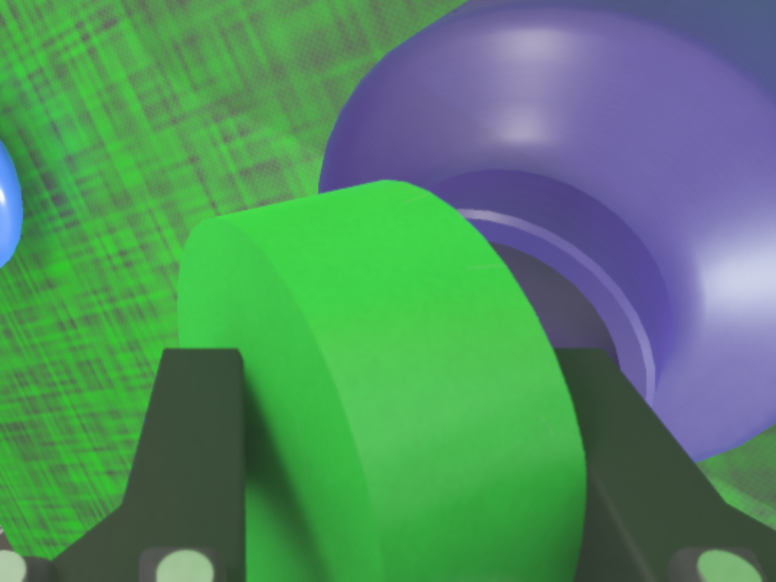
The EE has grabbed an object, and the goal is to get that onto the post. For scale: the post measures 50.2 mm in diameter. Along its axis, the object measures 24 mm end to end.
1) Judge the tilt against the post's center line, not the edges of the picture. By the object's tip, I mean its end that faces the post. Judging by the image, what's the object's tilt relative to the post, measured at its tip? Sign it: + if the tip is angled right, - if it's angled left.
32°
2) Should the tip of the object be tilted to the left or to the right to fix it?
The tip should be tilted to the left.
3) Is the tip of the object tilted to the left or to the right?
The tip is tilted to the right.
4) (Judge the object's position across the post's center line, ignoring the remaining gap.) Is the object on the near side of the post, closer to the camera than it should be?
Yes
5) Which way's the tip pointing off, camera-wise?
Toward the camera.
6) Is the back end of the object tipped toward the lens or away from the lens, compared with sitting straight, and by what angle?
Away from the lens, 13°
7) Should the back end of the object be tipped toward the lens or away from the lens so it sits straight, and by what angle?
Toward the lens, 13°
